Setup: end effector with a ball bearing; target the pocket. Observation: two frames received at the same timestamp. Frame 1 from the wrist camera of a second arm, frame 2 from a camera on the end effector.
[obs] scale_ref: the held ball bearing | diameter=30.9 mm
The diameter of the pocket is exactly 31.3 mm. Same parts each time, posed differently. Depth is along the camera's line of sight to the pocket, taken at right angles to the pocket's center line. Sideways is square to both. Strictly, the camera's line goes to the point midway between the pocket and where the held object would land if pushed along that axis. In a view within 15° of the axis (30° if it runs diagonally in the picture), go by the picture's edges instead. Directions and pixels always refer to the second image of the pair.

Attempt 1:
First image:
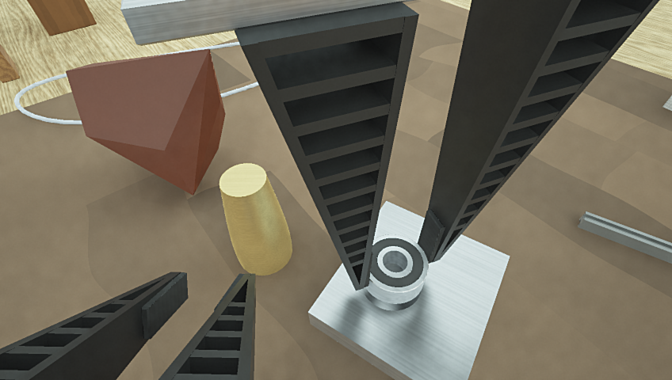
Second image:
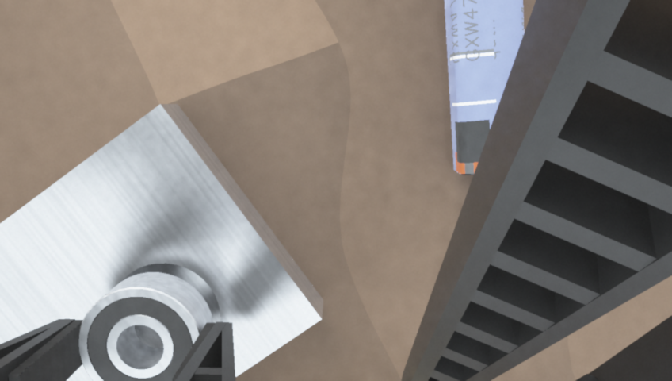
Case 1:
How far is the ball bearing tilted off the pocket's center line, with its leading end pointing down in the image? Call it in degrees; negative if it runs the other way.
0.0

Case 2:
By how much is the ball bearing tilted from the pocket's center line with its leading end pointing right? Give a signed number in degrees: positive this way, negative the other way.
0.0

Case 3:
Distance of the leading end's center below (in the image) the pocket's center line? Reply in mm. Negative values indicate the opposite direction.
0.0

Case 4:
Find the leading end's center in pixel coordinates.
(156, 327)

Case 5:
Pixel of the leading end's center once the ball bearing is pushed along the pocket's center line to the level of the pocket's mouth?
(165, 316)

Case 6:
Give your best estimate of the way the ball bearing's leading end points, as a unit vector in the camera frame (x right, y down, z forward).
[0.00, -0.16, 0.99]

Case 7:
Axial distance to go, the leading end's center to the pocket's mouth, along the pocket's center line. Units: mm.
7.3 mm

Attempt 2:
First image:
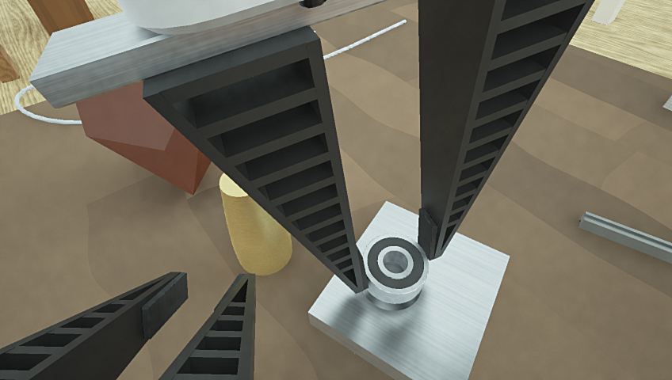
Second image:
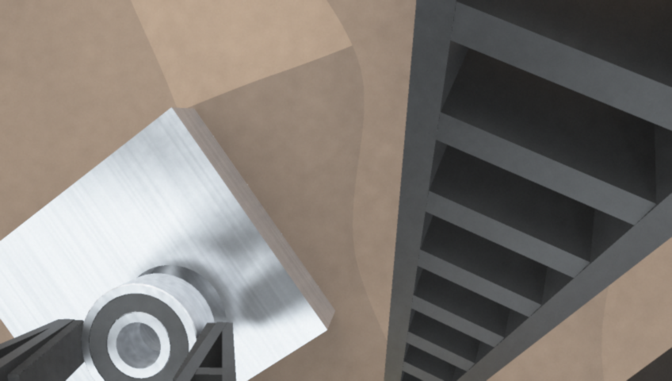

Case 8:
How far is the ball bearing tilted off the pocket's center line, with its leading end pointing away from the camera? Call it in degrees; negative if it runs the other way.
3.1

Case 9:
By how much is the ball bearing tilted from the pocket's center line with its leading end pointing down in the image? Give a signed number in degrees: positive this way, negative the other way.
2.4

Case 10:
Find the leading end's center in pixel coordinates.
(160, 330)

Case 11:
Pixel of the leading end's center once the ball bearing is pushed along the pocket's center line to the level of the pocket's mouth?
(173, 319)

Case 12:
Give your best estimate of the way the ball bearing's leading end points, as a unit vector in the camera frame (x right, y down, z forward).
[0.13, -0.06, 0.99]

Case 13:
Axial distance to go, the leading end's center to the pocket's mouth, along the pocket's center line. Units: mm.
8.1 mm
